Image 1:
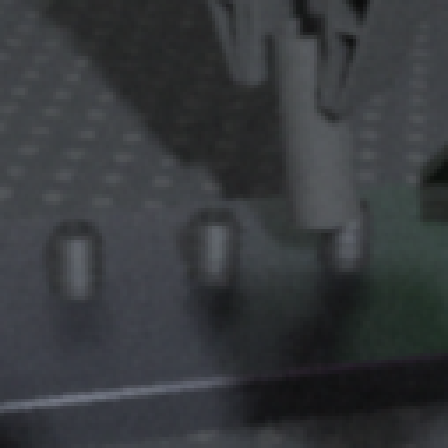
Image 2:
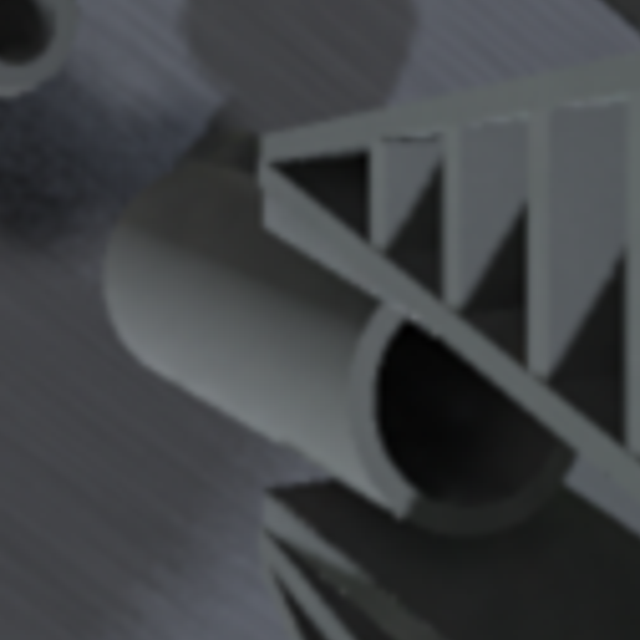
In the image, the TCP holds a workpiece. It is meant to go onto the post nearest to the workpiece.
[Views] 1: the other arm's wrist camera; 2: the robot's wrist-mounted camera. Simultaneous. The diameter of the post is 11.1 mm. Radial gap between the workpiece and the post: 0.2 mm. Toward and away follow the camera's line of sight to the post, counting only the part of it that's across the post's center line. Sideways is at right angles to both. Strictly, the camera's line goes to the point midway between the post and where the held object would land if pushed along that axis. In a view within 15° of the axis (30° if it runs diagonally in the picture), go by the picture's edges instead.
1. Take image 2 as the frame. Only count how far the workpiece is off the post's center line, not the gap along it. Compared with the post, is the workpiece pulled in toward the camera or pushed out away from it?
Pulled in
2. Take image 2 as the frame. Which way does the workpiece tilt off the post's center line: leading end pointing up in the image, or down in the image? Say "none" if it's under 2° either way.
down
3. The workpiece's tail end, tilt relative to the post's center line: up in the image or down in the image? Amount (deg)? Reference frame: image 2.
4° up
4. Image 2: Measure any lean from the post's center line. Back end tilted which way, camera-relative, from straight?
Toward the camera.
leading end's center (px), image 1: [324, 214]
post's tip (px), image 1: [347, 203]
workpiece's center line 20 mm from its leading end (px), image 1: [314, 122]
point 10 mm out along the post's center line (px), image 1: [350, 159]
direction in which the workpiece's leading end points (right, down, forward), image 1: [0.12, 0.90, 0.41]
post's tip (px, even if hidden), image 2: [308, 252]
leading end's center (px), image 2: [201, 272]
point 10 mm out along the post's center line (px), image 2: [378, 295]
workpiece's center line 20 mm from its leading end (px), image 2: [322, 328]
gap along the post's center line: 0.11 cm
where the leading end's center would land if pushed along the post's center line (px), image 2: [194, 267]
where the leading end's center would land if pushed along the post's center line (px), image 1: [323, 219]
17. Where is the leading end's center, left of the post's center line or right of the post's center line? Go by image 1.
left
